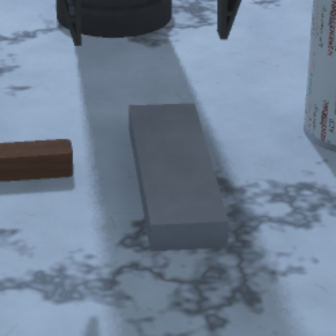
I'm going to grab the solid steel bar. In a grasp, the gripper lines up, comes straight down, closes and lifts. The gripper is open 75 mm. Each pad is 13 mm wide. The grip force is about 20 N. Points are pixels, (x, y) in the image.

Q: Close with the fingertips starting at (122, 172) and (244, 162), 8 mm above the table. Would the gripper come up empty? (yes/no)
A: no
